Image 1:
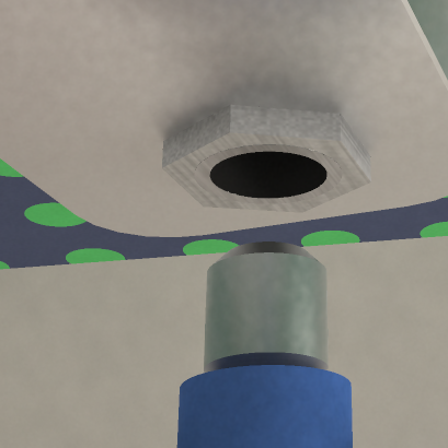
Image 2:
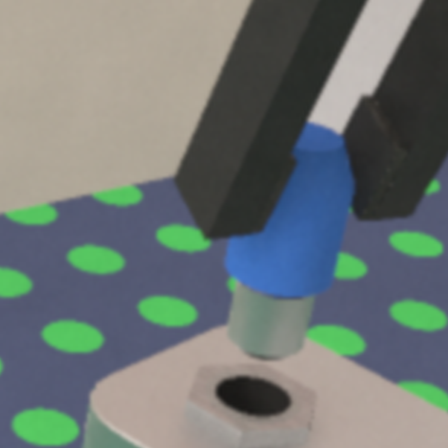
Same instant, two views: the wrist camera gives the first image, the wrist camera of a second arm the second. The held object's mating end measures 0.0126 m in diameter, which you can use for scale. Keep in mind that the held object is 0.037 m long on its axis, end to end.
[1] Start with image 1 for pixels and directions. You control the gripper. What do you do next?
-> It's lined up and straight, so slide it straight in.

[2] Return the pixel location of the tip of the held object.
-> [267, 256]

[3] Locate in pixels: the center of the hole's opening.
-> [268, 175]

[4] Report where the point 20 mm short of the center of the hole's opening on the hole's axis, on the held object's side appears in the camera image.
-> [267, 355]

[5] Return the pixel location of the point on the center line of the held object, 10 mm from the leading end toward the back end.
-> [266, 349]

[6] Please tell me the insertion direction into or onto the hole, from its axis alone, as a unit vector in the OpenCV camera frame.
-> [-0.05, -0.87, 0.50]

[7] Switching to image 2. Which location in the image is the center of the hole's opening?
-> [253, 396]

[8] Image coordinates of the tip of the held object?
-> [263, 347]

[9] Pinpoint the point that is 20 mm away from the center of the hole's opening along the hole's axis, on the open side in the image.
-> [275, 289]

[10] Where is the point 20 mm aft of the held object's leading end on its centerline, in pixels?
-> [286, 236]

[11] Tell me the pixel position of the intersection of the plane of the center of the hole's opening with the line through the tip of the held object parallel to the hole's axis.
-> [253, 396]

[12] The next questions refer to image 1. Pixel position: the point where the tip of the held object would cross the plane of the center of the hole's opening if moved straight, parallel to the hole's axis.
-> [268, 175]
